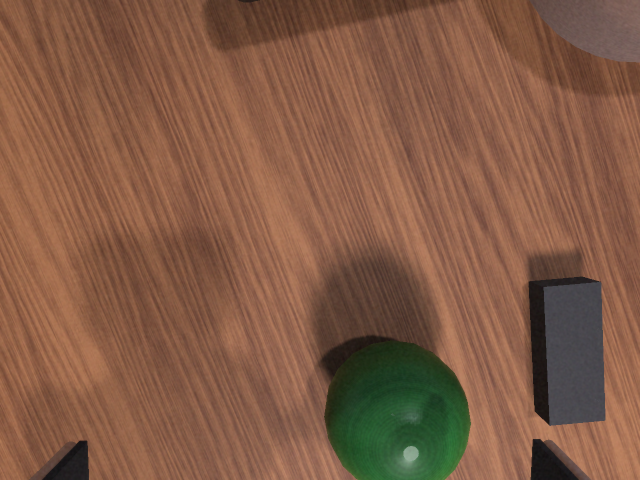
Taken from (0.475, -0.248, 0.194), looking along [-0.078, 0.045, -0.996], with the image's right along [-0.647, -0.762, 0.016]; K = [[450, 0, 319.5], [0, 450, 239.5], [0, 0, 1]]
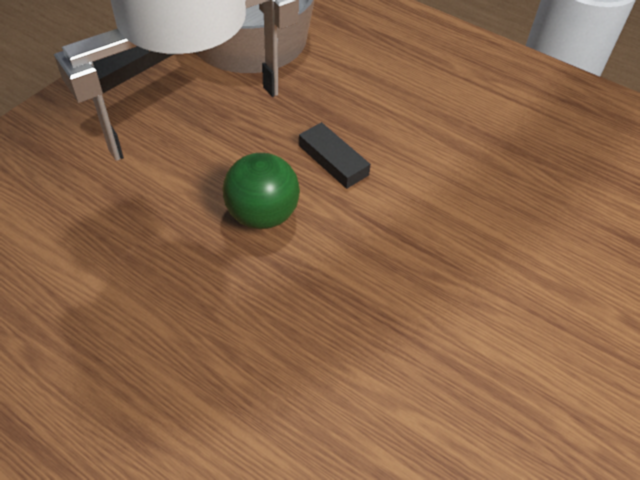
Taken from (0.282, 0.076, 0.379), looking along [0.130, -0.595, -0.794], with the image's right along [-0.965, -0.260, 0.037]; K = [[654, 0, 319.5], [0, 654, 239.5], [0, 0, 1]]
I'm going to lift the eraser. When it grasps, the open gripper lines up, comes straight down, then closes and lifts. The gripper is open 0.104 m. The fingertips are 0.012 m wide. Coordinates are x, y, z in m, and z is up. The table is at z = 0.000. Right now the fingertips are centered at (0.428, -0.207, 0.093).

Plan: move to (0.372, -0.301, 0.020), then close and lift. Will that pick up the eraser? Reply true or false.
false
